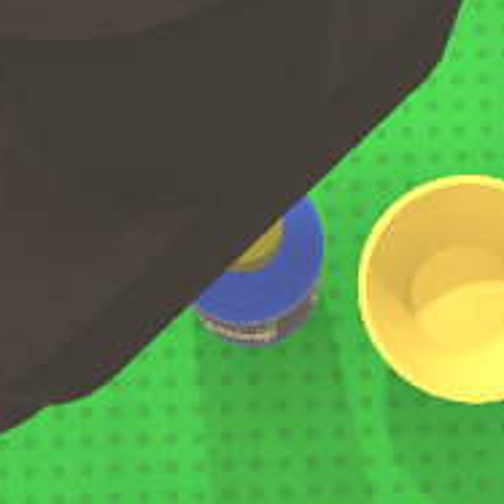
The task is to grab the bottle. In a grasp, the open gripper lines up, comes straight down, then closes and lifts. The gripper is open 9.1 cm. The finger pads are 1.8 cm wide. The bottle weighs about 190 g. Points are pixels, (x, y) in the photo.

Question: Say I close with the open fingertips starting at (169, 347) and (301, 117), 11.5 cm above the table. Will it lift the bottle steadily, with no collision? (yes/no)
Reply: yes
